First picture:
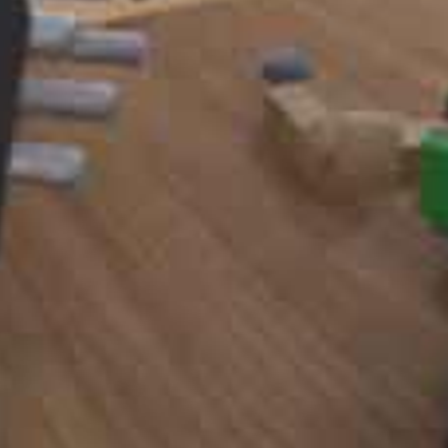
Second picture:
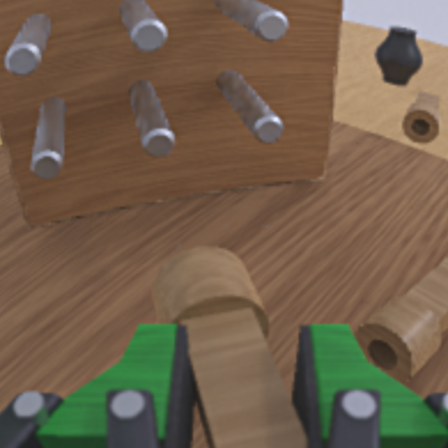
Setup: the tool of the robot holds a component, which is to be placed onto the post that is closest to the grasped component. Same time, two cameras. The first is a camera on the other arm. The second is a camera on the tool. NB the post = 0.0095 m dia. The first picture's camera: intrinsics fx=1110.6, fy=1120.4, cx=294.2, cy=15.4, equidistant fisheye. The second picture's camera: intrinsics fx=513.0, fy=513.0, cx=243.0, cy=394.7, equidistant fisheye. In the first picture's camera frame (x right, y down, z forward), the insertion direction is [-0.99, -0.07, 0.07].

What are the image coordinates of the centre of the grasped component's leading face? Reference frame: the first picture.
[335, 151]

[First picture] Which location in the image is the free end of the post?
[116, 104]

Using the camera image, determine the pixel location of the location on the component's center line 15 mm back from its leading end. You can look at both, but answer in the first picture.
[395, 154]

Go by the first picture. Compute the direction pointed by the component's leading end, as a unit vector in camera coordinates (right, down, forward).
[-1.00, -0.04, 0.08]

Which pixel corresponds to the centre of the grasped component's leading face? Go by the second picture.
[200, 286]

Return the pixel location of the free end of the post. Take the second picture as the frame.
[159, 145]

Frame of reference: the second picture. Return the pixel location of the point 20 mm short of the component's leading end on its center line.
[222, 351]

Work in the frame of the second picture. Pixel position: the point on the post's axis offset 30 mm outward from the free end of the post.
[176, 194]

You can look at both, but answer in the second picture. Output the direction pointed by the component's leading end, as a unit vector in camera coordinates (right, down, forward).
[-0.26, -0.75, 0.60]

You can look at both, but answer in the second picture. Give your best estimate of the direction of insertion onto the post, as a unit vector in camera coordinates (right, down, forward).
[-0.26, -0.77, 0.58]

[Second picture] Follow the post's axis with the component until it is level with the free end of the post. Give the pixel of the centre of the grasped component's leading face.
[162, 169]

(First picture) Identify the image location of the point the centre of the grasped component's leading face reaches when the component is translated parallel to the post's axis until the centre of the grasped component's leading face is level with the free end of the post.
[117, 133]

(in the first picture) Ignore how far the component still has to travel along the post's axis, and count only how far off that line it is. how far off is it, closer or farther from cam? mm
farther, 4 mm

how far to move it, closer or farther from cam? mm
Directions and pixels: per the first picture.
closer, 4 mm
